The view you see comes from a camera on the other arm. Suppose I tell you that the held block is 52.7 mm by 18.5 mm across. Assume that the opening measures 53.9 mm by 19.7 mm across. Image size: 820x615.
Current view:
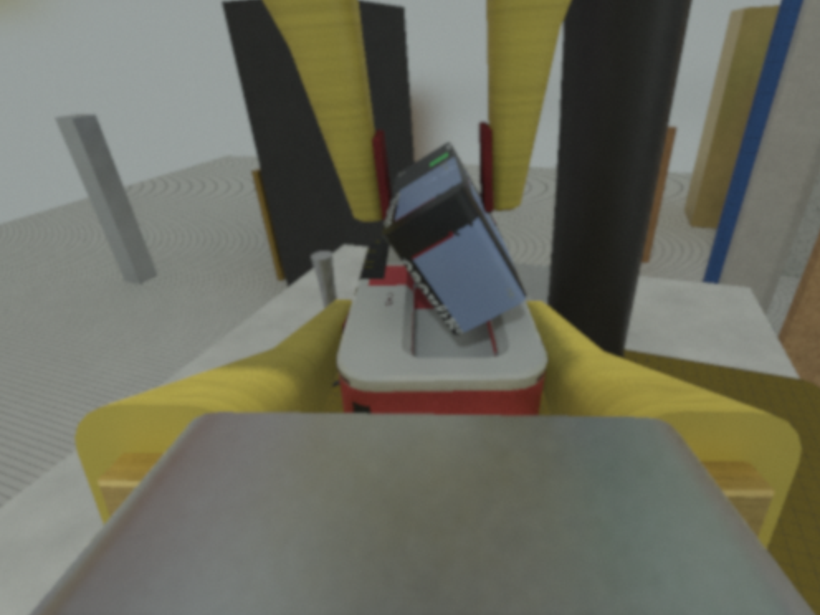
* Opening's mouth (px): (449,291)
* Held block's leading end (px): (477,267)
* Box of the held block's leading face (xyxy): [443, 218, 528, 338]
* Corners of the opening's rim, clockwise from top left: (414,250), (475,250), (502,351), (410,352)
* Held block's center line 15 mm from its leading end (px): (448,221)
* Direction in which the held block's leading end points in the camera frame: [0.52, 0.75, 0.41]
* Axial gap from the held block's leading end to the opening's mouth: 5.6 mm
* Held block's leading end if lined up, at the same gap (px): (450,272)
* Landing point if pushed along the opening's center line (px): (476,286)
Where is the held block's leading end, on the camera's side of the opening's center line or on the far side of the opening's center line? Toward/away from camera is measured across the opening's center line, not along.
Far side
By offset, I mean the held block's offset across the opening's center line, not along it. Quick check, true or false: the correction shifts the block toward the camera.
True
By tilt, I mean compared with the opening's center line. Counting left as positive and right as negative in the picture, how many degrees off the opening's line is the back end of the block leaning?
31°
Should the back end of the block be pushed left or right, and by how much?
Right, 31°
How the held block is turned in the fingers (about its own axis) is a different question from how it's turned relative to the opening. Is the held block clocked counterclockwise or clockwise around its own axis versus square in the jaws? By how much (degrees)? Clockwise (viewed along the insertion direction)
0°
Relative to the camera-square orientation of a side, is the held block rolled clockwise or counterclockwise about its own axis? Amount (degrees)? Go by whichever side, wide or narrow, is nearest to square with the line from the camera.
8° clockwise
